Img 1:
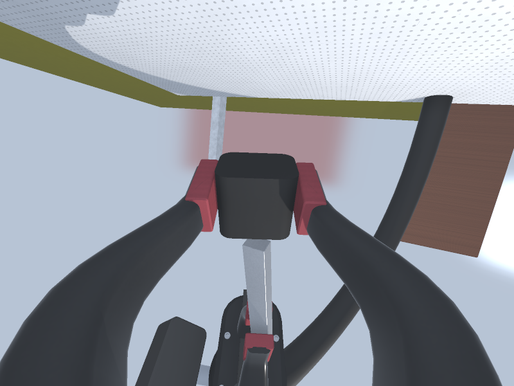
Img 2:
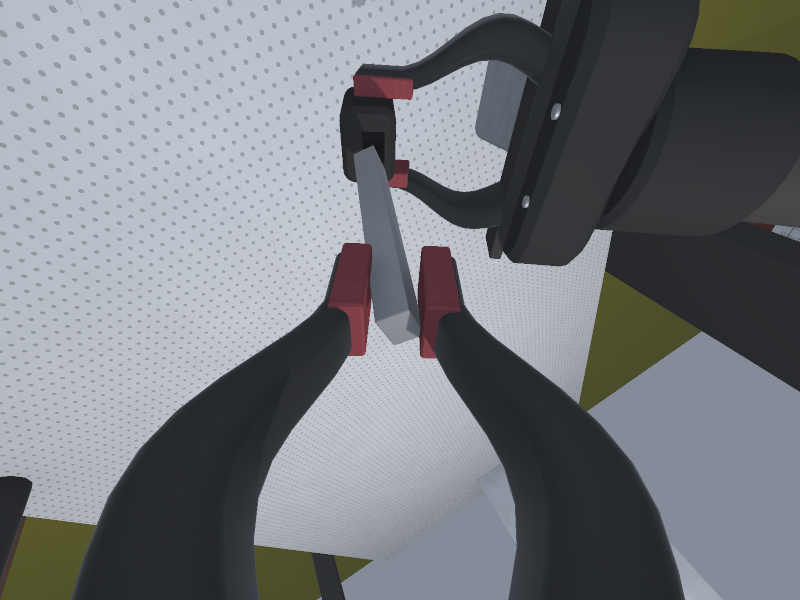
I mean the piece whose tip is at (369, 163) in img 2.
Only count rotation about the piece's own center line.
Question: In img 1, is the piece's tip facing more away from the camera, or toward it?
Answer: toward
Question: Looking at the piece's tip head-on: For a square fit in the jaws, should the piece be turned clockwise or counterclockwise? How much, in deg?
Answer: 24 degrees counterclockwise
